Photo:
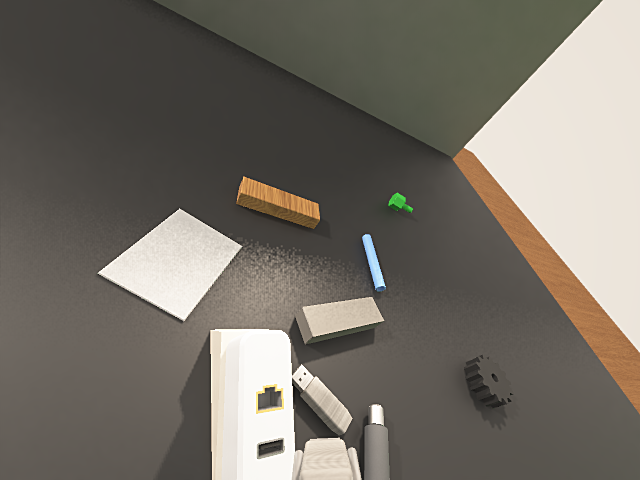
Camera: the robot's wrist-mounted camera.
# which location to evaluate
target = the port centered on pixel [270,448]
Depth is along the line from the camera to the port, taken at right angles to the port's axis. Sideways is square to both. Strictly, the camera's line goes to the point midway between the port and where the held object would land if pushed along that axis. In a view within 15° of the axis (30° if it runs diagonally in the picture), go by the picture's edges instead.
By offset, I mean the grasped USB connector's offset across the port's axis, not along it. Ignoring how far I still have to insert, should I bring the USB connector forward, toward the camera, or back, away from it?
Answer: I should bring it forward.
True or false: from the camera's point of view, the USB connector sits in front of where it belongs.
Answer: False
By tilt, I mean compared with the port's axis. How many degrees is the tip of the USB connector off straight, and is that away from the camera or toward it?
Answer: 29°, away from the camera
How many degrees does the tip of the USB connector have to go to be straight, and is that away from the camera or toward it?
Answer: 29°, toward the camera
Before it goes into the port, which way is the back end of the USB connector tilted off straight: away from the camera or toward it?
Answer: The back end is tilted 29° toward the camera.
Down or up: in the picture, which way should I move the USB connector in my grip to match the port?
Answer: down
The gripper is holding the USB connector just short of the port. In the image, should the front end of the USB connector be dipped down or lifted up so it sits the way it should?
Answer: down
